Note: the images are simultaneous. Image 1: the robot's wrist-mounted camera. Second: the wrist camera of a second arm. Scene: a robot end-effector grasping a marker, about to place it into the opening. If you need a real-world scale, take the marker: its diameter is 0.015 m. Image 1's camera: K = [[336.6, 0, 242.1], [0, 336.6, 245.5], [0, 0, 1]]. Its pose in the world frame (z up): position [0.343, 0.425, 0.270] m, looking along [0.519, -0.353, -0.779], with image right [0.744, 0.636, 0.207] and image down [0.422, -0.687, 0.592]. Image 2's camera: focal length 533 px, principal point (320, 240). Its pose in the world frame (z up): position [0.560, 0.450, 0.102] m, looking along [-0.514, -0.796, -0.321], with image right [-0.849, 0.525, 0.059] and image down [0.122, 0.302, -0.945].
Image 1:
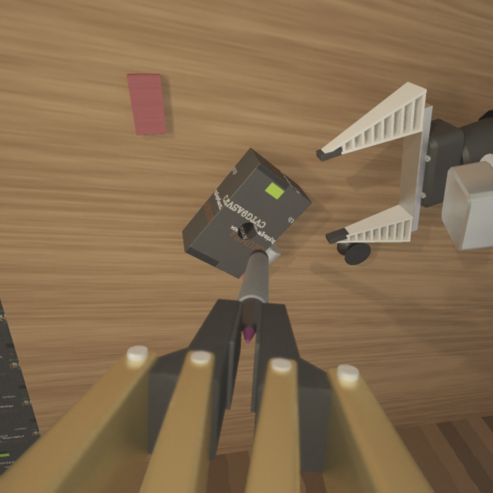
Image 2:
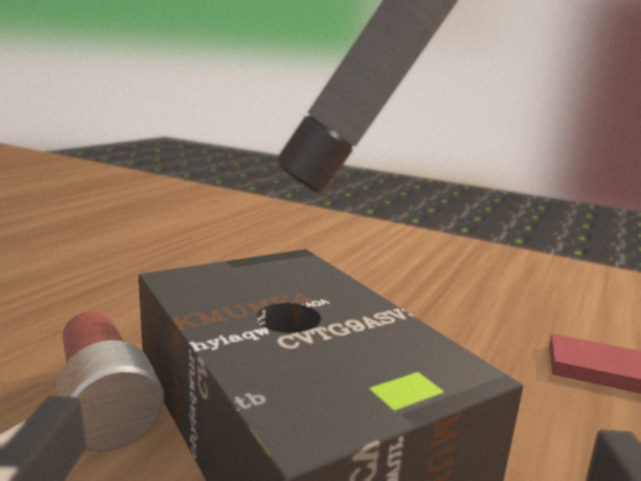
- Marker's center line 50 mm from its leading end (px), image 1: (256, 274)
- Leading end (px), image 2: (298, 178)

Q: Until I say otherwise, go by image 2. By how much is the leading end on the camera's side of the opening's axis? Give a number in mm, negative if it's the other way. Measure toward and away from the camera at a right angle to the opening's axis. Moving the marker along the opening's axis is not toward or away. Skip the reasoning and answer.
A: 0.4
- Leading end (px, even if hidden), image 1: (259, 258)
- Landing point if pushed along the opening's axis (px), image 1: (247, 230)

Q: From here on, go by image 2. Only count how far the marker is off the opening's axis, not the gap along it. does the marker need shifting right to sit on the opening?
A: no

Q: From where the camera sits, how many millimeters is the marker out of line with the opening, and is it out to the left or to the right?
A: 0.9 mm, to the right

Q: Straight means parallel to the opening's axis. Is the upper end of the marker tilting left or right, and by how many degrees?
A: Right, 32 degrees

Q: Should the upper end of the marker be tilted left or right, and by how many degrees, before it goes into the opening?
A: Left, 32 degrees
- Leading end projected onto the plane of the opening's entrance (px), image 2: (291, 317)
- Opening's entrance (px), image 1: (247, 231)
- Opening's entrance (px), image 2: (288, 317)

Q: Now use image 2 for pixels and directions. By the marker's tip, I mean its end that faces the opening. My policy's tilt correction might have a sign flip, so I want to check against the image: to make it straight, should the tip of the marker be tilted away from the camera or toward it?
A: The tip should be tilted away from the camera.

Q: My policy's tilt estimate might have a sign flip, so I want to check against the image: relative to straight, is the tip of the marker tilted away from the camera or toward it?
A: The tip is tilted toward the camera.
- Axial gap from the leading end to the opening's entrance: 39.8 mm
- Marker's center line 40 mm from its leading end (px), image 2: (390, 43)
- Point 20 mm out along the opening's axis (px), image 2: (291, 250)
